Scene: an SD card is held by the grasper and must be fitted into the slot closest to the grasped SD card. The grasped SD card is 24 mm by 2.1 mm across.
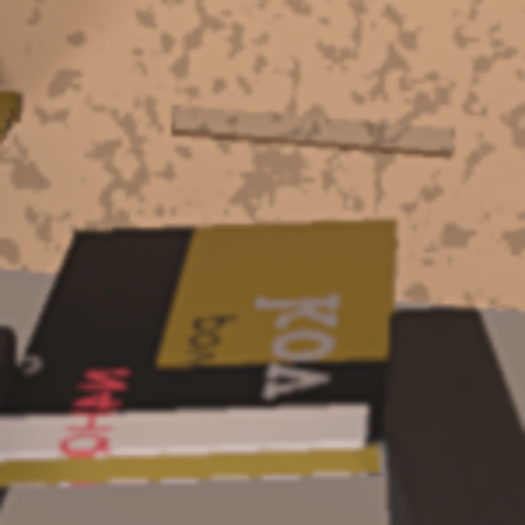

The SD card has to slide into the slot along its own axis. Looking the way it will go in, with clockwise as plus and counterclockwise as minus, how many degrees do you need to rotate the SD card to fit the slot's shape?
+7°
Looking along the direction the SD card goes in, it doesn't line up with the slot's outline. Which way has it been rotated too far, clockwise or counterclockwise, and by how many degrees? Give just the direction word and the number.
counterclockwise 7
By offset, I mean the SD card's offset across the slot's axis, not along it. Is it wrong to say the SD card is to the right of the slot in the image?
Yes
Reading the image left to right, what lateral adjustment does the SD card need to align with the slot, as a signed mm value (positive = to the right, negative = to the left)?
+4.3 mm
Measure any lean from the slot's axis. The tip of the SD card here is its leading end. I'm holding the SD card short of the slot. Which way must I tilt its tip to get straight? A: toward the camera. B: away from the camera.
B
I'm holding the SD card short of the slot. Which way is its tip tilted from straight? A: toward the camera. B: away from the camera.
A
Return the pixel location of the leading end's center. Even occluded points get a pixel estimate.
[237, 236]
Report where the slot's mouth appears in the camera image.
[313, 132]
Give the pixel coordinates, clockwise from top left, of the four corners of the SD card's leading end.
[75, 228], [397, 217], [398, 243], [77, 254]
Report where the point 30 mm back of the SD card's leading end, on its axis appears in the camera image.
[187, 448]
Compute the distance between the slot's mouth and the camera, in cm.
18.8 cm
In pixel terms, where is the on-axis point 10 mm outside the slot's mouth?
[307, 168]
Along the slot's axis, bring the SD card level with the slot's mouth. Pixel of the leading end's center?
[263, 126]
